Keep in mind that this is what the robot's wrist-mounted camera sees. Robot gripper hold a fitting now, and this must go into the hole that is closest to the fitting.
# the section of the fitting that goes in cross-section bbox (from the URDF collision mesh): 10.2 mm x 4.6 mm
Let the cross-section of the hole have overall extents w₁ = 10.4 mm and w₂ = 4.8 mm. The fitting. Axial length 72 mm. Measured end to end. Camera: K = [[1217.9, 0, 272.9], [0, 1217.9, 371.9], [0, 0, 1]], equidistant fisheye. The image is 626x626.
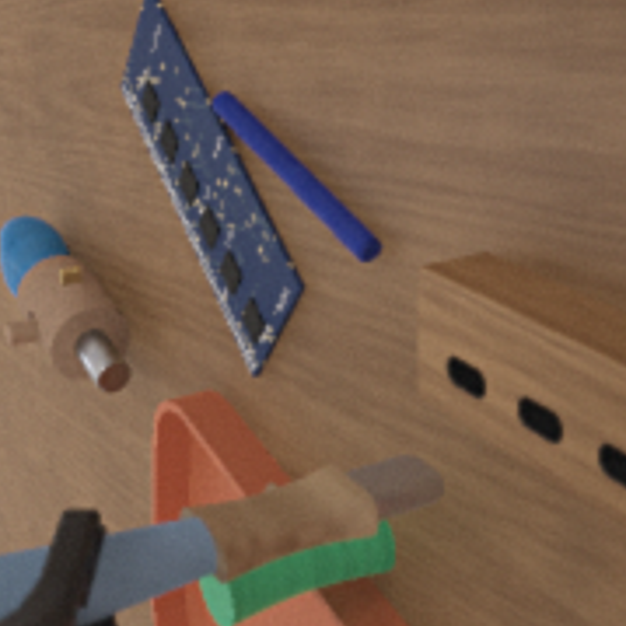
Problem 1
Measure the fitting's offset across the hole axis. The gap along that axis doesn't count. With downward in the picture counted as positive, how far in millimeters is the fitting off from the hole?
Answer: +3 mm
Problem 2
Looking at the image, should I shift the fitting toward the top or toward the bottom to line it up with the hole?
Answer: Shift it toward the top of the image.
